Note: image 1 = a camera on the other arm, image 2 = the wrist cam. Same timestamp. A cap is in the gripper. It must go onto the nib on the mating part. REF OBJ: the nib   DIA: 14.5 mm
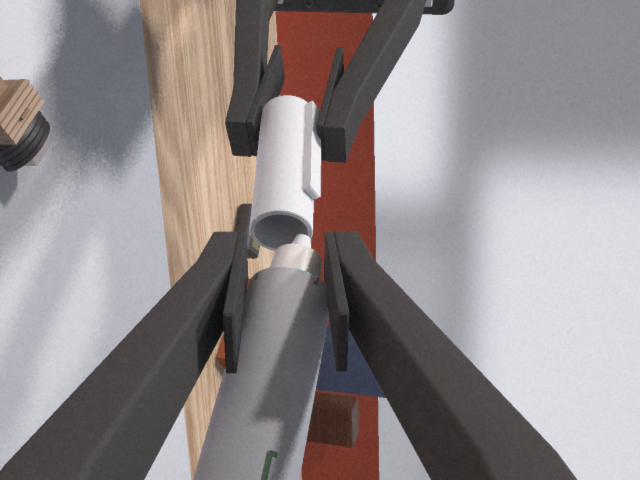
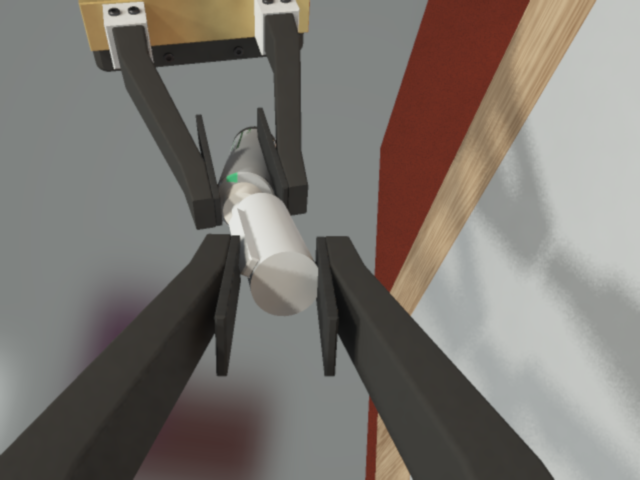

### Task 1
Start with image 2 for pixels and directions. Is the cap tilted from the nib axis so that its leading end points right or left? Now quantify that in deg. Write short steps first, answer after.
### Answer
Leading end at (261, 218)
30 mm back along its center line: (274, 254)
If it were straight, that would be at (257, 253)
The difference has a component of 17.0 px right
At about 3.63 px/mm, that's 17.0 / 3.63 = 4.7 mm
Its tail end leans asin(4.7 / 30) = 9° that way, so its leading end points left
Final answer: 9° left
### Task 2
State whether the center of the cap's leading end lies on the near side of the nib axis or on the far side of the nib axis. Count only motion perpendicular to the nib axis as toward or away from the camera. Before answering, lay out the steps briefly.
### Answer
Image 2: leading end at (261, 218), nib at (241, 218)
Image 1: leading end at (281, 232), nib at (302, 239)
Let g be the gap along the axis, d the offset away from image 2's camera, and s the offset to the right in image 2
s ≈ 6.3 mm
In image 2 it looks -0.9 mm out along the axis: 0.33 g + 0.94 d - 0.05 s = -0.9
In image 1 it looks 0.5 mm out along the axis: 0.79 g - 0.57 d - 0.22 s = 0.5
Solving: g = 1.5 mm, d = -1.2 mm
Final answer: near side
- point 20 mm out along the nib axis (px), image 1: (315, 187)
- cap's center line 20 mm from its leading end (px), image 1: (284, 181)
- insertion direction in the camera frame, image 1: [-0.16, 0.78, -0.61]
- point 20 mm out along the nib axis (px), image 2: (237, 239)
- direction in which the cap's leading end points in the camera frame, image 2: [-0.21, -0.36, 0.91]
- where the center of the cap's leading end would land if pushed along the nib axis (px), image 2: (261, 217)
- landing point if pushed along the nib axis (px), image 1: (280, 236)
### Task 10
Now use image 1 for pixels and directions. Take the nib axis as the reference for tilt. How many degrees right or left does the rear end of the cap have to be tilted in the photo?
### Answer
9° right.
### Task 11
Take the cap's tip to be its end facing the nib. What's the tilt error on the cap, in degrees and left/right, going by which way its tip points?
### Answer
9° right
